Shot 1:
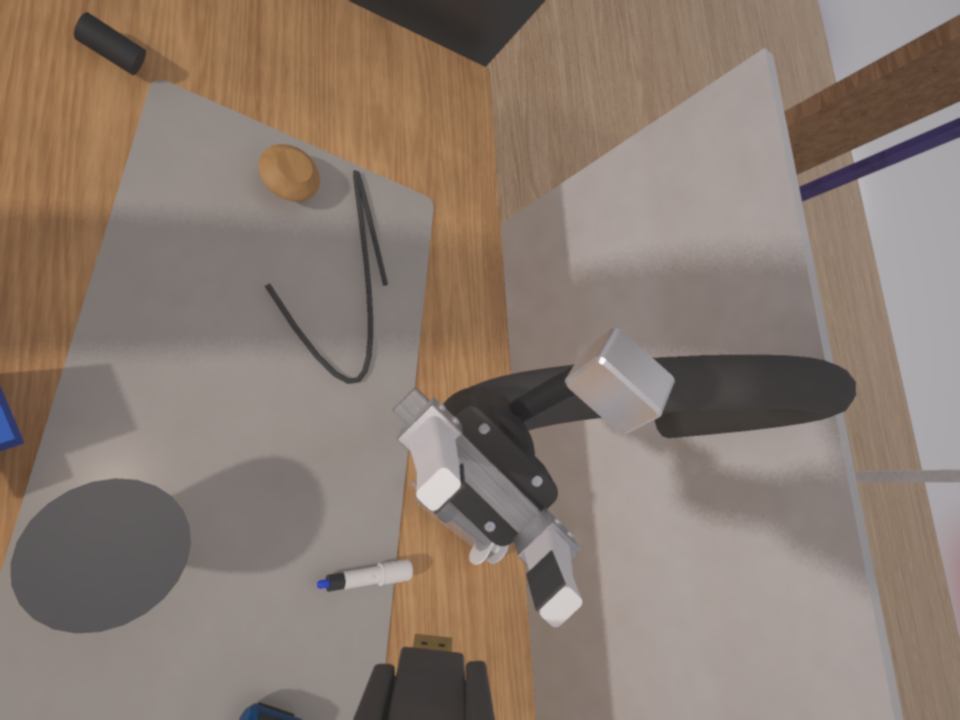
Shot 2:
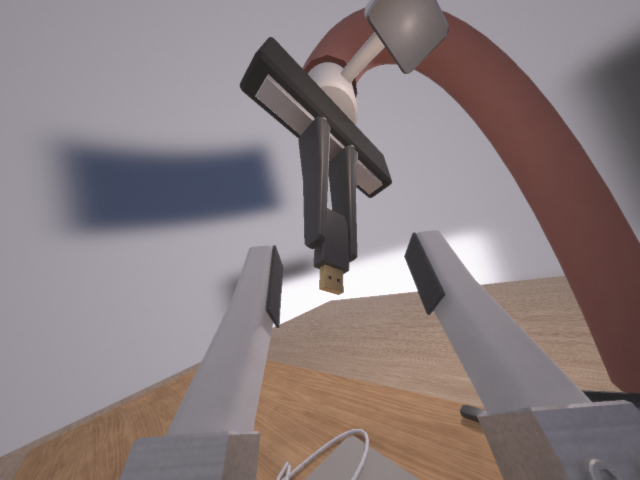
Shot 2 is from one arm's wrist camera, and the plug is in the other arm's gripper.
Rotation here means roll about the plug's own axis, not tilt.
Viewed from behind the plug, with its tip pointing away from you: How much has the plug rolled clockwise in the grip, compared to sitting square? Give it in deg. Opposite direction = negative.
9
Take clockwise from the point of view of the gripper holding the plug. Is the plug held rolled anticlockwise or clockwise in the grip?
Clockwise
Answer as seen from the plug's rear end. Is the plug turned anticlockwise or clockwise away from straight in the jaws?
Clockwise
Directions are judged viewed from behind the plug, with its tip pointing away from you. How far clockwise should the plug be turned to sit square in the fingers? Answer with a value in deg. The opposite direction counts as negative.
-9
